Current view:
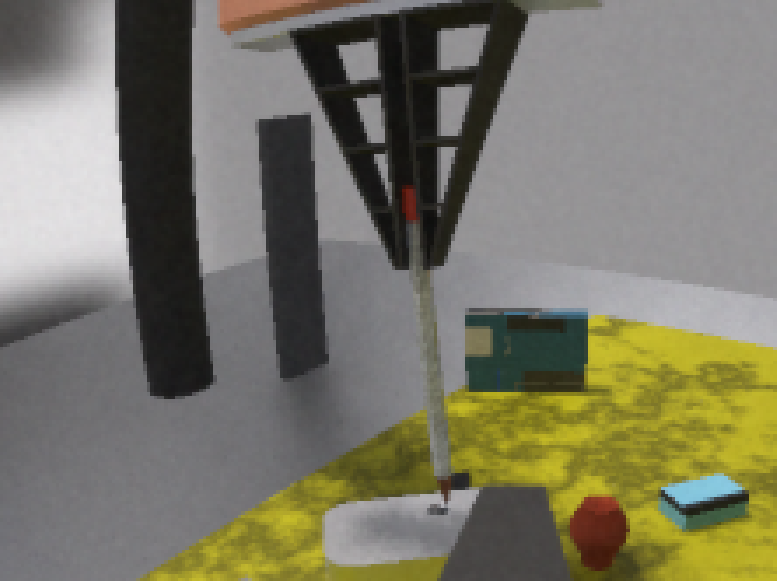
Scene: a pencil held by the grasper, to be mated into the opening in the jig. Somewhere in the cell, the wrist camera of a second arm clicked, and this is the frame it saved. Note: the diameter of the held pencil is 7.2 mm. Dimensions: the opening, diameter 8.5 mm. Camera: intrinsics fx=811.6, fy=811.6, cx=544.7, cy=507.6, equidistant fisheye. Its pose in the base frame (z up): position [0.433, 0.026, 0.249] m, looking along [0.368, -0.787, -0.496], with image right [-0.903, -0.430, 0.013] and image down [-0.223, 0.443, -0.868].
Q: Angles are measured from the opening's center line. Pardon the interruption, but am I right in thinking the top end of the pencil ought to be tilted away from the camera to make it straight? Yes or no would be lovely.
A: No
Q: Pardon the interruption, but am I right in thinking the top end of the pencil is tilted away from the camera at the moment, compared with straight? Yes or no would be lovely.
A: Yes
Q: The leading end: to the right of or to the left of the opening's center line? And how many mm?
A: right, 3.7 mm
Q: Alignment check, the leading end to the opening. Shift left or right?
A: left
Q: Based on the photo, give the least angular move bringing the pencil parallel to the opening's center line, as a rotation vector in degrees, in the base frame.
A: [0, -4, 0]
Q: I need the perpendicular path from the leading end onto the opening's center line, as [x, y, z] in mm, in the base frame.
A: [4.5, -0.1, 0.0]
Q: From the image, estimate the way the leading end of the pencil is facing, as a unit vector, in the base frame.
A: [-0.08, 0.00, -1.00]
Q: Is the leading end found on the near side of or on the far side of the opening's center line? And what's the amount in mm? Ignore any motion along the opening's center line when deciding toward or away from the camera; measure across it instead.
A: Can't tell exactly from this view: probably between 9.0 mm to the near side and 3.0 mm to the far side. A closer look or another angle would help.
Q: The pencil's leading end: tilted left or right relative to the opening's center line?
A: right
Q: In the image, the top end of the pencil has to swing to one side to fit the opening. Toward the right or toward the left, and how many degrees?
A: Toward the right, 4°
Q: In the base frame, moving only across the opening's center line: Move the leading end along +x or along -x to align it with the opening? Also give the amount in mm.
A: +x, 4.5 mm
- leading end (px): (448, 508)
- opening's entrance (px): (438, 508)
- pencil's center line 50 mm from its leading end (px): (433, 387)
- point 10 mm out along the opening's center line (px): (437, 486)
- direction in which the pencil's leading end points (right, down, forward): [0.06, 0.88, 0.46]
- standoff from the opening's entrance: 1.2 mm
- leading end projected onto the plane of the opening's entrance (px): (448, 511)
